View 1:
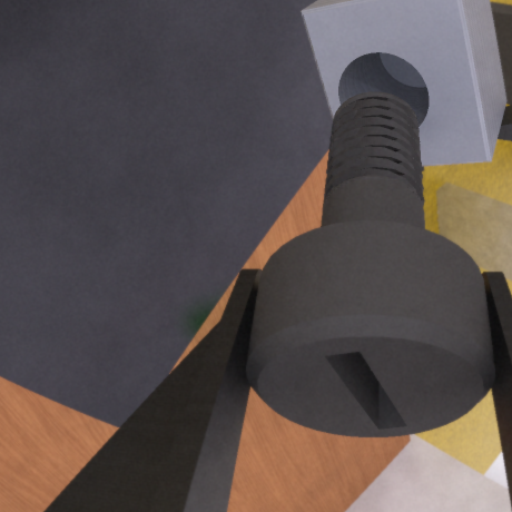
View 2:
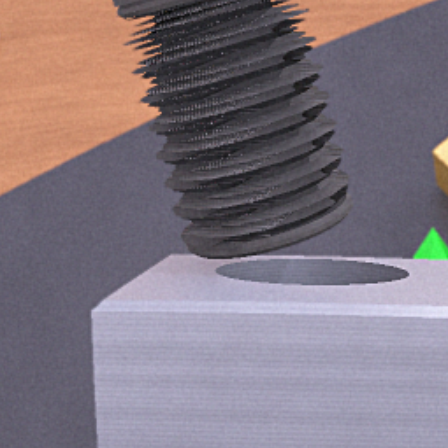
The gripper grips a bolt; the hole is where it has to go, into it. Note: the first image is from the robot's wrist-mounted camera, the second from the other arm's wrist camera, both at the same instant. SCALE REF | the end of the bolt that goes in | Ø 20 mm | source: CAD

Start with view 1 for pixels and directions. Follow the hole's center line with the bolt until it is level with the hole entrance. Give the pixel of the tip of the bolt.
(381, 116)

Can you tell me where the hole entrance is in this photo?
(382, 97)

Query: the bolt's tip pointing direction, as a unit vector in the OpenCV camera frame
[-0.02, -0.73, 0.68]

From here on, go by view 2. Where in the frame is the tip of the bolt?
(270, 226)

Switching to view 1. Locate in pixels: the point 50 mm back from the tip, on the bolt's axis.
(371, 311)

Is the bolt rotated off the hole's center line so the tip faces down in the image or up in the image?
up

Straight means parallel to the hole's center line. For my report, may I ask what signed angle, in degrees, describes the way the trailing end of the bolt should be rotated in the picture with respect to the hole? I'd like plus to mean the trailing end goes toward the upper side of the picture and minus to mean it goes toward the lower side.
+11°

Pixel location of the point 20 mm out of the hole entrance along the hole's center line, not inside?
(354, 135)

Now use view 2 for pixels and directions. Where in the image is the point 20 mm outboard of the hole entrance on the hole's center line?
(317, 89)

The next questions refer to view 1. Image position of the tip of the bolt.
(375, 125)

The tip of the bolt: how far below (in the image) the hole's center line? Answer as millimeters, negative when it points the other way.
5.1

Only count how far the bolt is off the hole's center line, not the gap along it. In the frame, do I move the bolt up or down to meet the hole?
up

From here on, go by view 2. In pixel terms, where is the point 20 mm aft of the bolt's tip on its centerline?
(223, 54)

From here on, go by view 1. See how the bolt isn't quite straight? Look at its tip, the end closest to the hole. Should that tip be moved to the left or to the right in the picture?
Right

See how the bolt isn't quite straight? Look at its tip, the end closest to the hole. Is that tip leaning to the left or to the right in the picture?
Left

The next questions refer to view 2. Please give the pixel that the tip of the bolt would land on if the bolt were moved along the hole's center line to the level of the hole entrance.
(269, 267)

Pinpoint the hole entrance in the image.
(312, 270)

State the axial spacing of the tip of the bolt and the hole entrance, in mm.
4.7 mm

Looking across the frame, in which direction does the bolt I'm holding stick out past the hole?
To the left.

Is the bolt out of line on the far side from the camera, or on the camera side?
On the far side from the camera, 1.9 mm.

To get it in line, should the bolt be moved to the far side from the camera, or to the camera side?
To the camera side, 1.9 mm.

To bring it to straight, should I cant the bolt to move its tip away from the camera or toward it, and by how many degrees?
Tip toward the camera, 12°

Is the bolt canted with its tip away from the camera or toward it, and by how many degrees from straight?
Tip away from the camera, 12°
